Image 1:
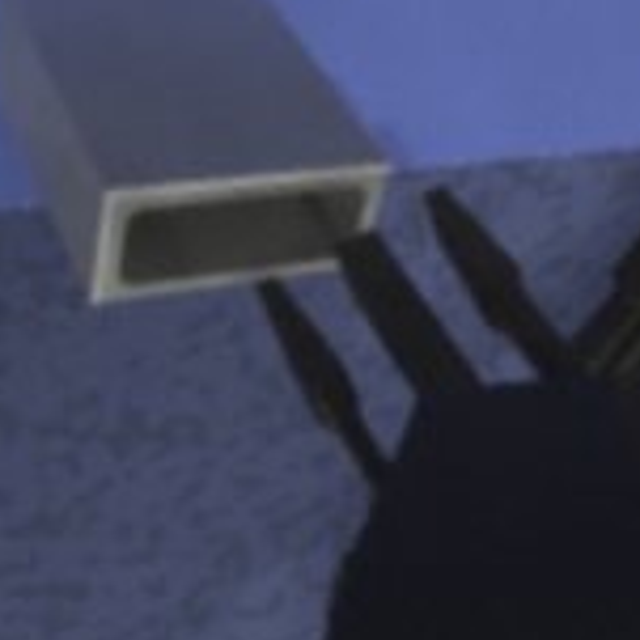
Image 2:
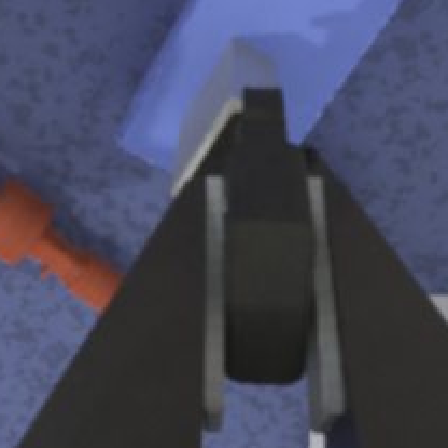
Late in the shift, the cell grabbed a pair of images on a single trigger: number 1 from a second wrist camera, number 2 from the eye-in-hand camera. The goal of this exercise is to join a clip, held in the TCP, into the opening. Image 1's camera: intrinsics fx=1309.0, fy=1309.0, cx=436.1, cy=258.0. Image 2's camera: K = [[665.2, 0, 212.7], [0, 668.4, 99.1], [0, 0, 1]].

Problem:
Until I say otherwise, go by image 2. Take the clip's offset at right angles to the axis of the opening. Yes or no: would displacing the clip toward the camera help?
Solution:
No
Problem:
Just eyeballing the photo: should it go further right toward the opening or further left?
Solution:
It should go further left.
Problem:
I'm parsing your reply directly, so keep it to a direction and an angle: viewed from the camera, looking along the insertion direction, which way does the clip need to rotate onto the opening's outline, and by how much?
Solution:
clockwise 29°
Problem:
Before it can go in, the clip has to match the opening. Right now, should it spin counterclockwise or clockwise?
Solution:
clockwise
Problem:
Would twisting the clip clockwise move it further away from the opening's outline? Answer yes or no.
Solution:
No
